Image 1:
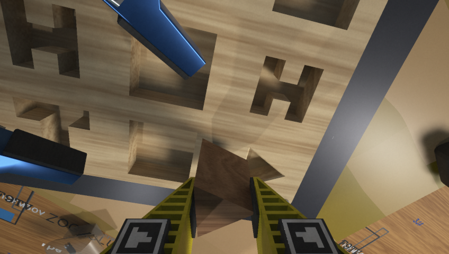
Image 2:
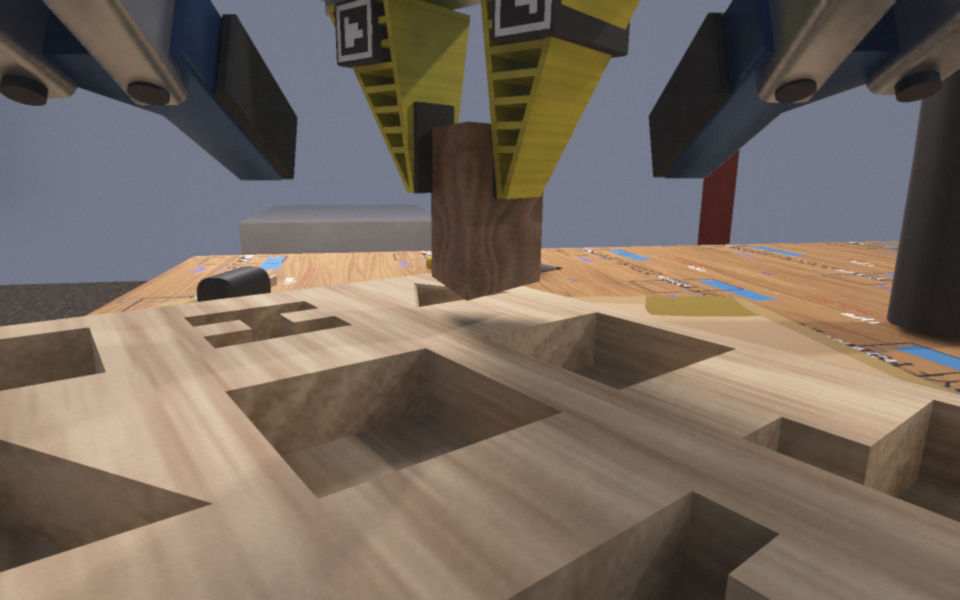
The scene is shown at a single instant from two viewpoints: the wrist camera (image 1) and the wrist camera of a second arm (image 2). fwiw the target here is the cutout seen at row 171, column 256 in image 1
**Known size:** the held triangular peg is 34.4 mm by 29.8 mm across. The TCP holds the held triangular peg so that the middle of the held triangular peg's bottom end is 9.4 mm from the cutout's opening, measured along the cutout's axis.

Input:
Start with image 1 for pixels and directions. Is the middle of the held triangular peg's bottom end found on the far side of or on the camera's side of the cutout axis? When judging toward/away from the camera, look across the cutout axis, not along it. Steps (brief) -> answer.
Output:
Image 1: leading end at [218, 160], cutout at [256, 171]
Image 2: leading end at [479, 285], cutout at [447, 293]
Let g be the gap along the axis, d the offset away from image 1's camera, and s the offset to the right in image 1
s ≈ -26.4 mm
In image 1 it looks -12.1 mm out along the axis: 0.62 g + 0.78 d + 0.1 s = -12.1
In image 2 it looks 2.4 mm out along the axis: 0.98 g + 0.17 d + 0.13 s = 2.4
Solving: g = 9.3 mm, d = -19.6 mm
Final answer: camera's side

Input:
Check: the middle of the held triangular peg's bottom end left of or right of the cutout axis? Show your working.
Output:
Leading end at [218, 160], cutout at [256, 171]
Gap along the axis ≈ 9.4 mm
Pushed straight in, it lands at [218, 152]
Its miss has a component of 36.0 px left
Scale that way ≈ 1.36 px/mm
Offset = 36.0 / 1.36 = 26.5 mm
Final answer: left

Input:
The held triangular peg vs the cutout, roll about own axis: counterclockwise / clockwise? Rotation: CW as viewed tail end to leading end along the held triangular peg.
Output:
counterclockwise

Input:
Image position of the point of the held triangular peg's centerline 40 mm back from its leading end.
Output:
[216, 205]

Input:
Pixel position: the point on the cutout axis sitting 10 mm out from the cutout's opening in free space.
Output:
[258, 180]

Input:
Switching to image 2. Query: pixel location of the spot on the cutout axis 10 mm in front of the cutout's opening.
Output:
[446, 265]

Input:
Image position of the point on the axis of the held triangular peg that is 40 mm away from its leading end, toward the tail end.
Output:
[481, 145]

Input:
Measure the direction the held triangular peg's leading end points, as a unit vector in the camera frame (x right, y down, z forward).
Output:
[-0.01, 0.97, 0.23]

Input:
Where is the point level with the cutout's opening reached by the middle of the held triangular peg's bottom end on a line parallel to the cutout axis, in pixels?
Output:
[479, 316]

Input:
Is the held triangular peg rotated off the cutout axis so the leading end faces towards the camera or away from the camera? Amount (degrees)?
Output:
away, 1°
